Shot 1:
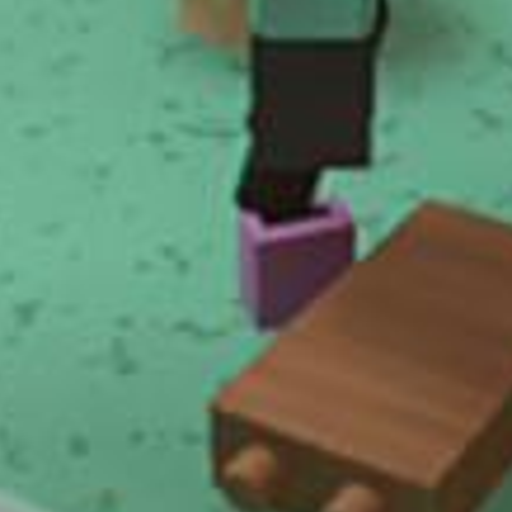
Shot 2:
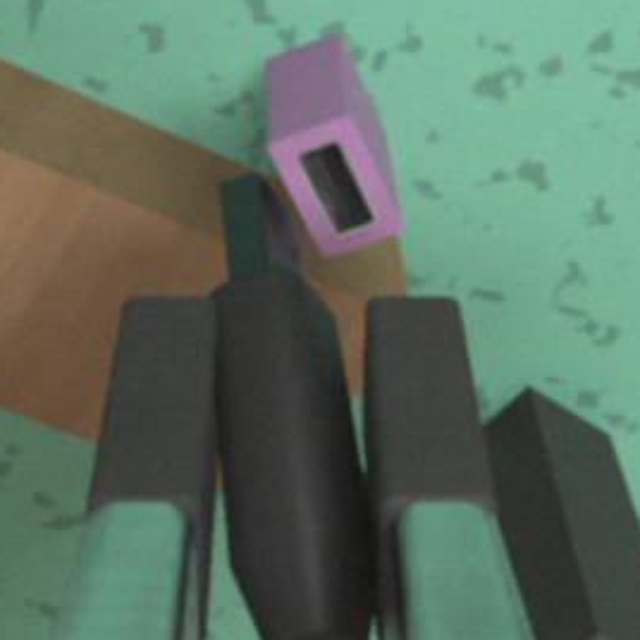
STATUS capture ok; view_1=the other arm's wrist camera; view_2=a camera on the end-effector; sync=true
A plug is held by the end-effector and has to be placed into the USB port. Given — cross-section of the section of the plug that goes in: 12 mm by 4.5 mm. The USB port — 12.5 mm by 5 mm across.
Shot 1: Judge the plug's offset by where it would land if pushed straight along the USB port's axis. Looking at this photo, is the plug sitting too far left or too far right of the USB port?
It's sitting too far left.

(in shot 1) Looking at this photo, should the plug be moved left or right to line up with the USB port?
It should be moved right.

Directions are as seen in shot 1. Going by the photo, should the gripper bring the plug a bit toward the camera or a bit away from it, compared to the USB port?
A bit away from the camera, 8.9 mm.

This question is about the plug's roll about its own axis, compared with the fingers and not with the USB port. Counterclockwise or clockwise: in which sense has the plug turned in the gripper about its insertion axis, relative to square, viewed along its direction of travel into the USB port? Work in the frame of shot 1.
Counterclockwise

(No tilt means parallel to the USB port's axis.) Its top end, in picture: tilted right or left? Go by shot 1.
right

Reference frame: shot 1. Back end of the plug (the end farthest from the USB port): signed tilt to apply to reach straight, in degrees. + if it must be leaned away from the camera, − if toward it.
-5°
